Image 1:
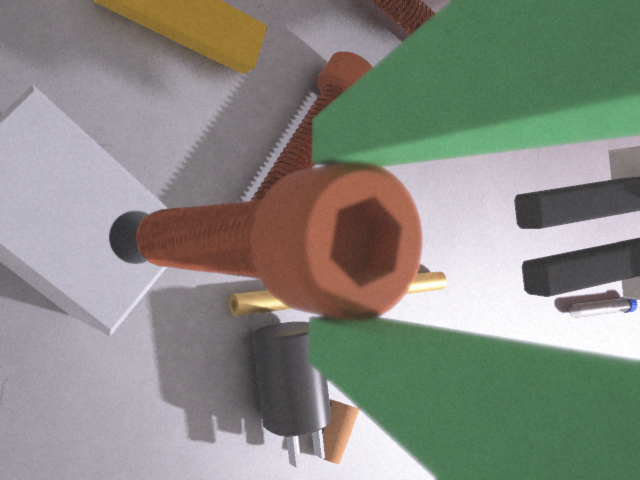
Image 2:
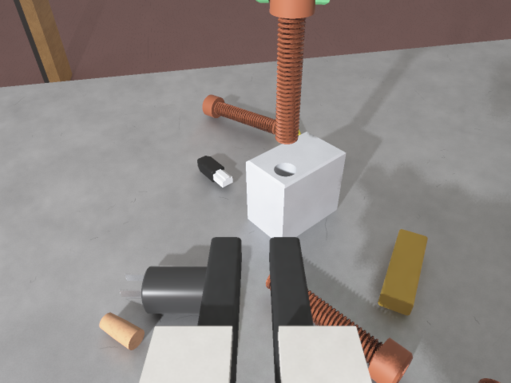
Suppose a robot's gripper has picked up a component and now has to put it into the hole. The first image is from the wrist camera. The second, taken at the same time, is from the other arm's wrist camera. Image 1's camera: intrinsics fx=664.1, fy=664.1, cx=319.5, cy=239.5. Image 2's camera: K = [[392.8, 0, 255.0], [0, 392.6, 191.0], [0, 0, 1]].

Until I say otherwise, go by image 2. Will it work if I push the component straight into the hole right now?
Yes. It's lined up and straight, so guide it straight in.
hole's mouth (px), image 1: (136, 237)
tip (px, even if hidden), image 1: (163, 237)
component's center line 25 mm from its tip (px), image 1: (196, 238)
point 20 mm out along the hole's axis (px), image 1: (156, 237)
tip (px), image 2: (286, 138)
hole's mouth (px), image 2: (285, 169)
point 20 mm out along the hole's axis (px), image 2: (286, 146)
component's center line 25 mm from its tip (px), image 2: (288, 105)
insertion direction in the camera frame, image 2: [0.01, 0.77, 0.64]
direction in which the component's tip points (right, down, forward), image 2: [0.01, 0.77, 0.64]
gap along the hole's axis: 26 mm
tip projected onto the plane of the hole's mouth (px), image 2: (285, 169)
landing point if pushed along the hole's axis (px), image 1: (136, 237)
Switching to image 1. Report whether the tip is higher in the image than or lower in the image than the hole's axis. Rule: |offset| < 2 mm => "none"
none
